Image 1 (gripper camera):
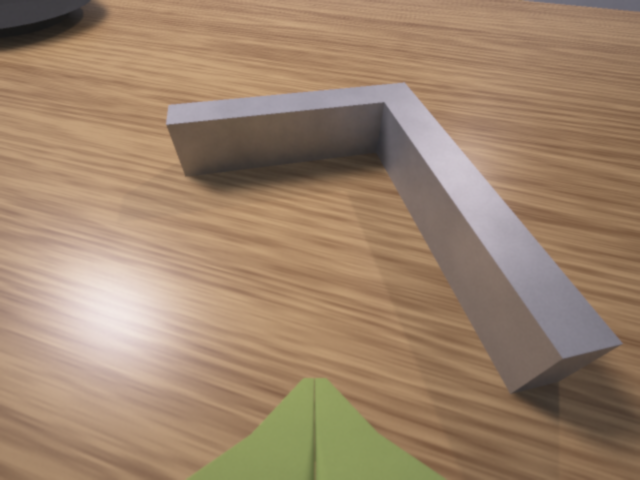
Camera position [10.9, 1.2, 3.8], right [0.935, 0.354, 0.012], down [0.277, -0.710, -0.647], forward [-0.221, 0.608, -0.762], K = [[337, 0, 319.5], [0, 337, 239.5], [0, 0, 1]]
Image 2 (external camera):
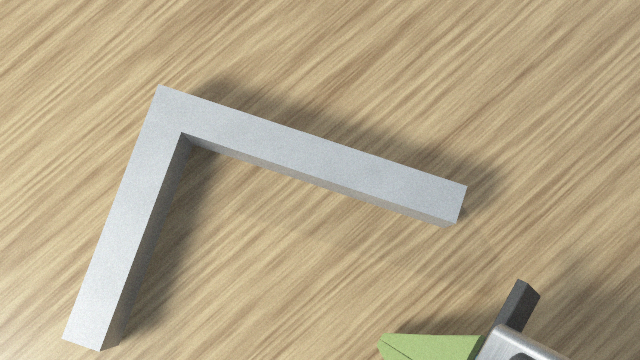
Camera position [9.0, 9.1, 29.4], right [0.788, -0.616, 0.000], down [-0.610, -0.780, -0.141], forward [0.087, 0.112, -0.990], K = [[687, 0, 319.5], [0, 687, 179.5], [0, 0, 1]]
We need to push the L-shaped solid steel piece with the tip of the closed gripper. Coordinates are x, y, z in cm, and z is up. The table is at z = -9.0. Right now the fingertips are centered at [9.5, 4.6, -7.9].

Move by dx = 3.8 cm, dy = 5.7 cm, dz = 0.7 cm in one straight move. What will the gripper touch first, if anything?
The L-shaped solid steel piece
